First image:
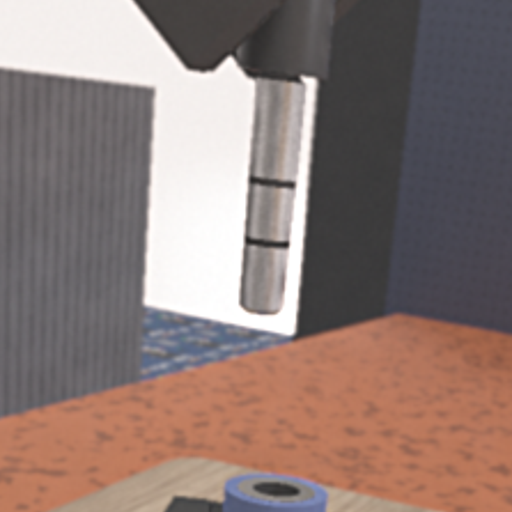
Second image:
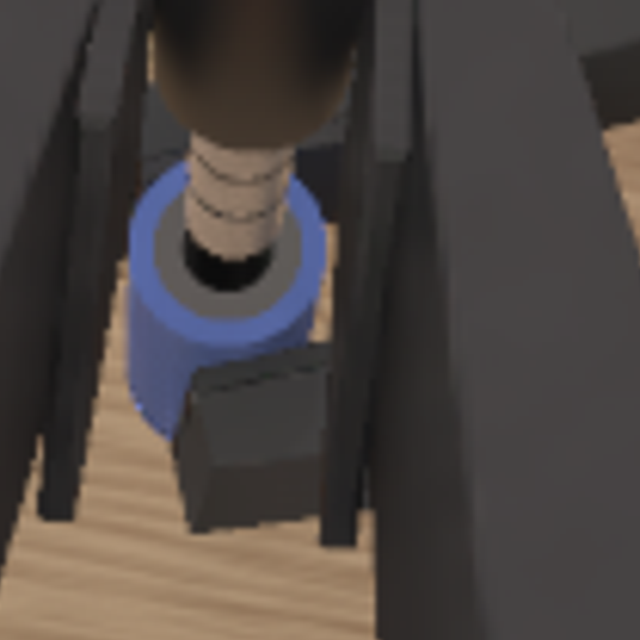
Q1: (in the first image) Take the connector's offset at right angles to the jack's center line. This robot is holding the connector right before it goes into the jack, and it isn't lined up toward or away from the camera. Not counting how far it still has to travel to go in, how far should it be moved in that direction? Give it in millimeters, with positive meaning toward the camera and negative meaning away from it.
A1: +1.5 mm
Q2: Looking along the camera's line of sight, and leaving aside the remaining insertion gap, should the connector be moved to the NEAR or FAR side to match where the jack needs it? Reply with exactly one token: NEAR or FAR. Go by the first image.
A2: NEAR
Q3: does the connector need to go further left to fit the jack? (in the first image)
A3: no
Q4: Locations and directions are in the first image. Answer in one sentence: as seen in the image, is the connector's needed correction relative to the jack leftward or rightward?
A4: Its needed correction is rightward.
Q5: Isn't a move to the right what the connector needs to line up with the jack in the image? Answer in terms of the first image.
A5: Yes
